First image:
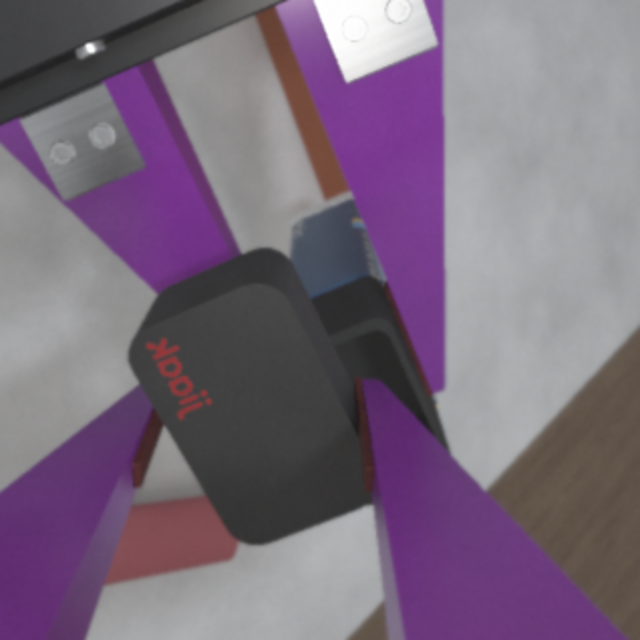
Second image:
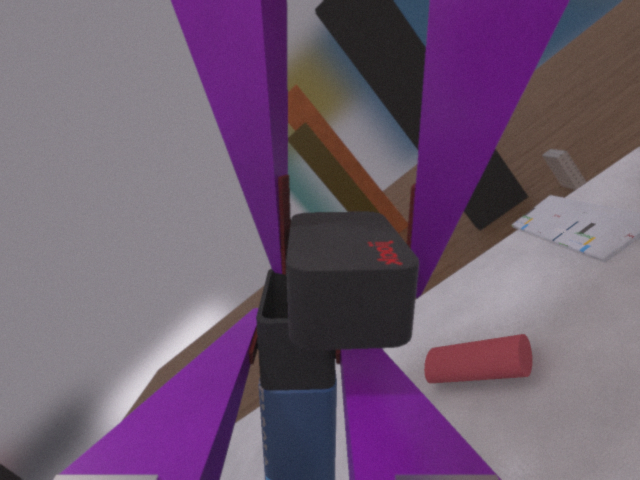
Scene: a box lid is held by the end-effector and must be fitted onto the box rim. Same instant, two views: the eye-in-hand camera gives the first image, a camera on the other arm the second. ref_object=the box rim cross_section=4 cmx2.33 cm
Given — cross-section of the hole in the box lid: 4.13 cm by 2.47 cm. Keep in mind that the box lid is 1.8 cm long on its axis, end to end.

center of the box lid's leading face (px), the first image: [264, 370]
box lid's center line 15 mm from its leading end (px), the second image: [343, 246]
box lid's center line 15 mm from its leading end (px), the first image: [258, 412]
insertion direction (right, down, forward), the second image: [0.00, 0.95, 0.32]
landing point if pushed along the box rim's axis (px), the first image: [266, 349]
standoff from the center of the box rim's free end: 8.5 mm
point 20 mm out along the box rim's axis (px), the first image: [379, 477]

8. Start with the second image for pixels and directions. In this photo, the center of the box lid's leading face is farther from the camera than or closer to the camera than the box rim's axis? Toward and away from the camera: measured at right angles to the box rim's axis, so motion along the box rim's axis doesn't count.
closer

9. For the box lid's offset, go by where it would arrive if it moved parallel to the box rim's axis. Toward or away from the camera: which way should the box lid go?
Away from the camera

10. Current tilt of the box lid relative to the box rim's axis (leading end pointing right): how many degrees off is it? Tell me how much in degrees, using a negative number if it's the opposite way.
0
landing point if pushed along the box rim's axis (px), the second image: [342, 326]
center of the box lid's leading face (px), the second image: [342, 299]
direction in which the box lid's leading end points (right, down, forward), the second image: [0.00, 0.94, 0.33]
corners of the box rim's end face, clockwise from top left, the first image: [277, 357], [386, 312], [459, 472], [356, 510]
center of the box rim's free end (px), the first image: [370, 416]
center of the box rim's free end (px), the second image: [297, 290]

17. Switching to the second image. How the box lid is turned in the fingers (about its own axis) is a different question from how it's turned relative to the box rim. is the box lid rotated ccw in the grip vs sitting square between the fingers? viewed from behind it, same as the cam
yes

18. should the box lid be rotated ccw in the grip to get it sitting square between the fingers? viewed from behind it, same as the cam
no
